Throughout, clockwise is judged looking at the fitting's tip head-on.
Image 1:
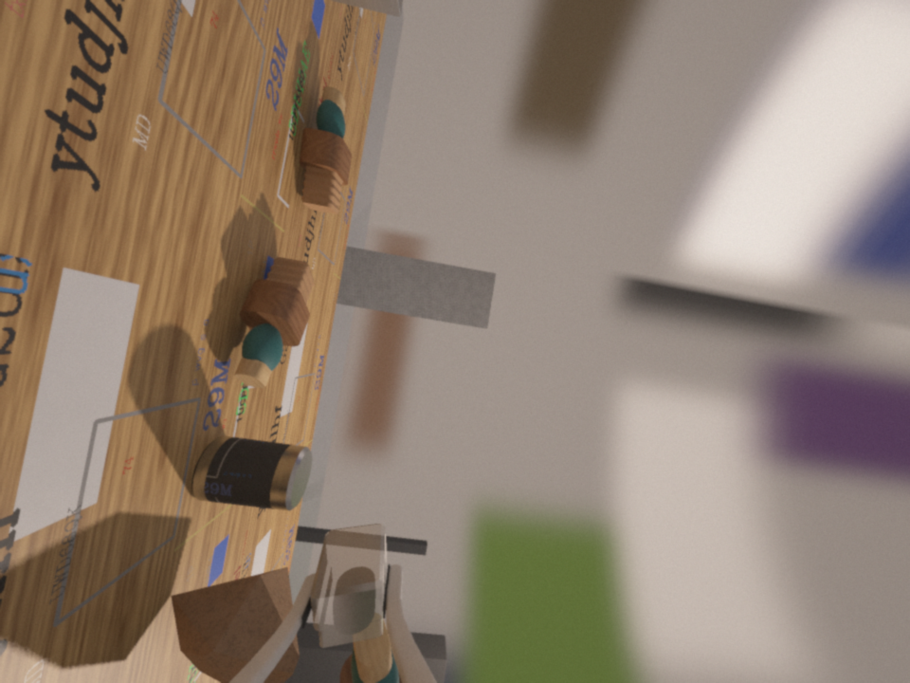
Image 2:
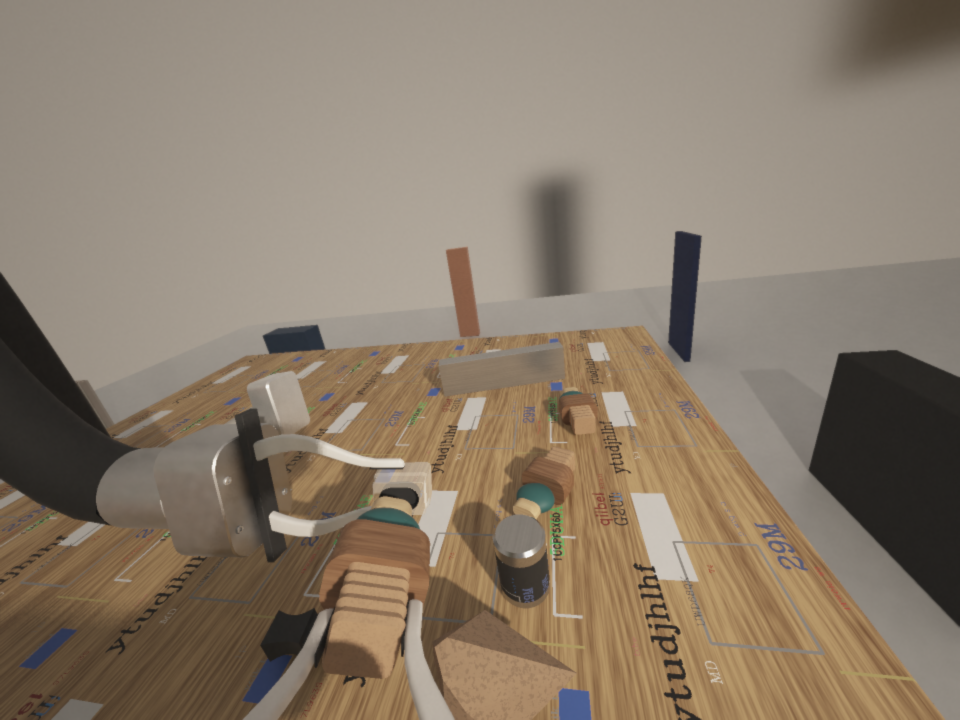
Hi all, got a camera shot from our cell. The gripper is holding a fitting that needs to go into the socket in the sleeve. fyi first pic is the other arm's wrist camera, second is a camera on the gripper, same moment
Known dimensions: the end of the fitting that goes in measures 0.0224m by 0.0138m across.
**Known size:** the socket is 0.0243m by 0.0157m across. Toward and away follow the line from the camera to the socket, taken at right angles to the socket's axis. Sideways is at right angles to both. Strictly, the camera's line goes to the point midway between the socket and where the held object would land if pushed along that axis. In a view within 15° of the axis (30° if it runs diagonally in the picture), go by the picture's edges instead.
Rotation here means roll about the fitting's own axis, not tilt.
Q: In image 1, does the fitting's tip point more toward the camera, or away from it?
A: toward

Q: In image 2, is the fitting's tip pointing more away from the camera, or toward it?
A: away

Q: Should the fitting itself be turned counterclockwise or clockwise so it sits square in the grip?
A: clockwise
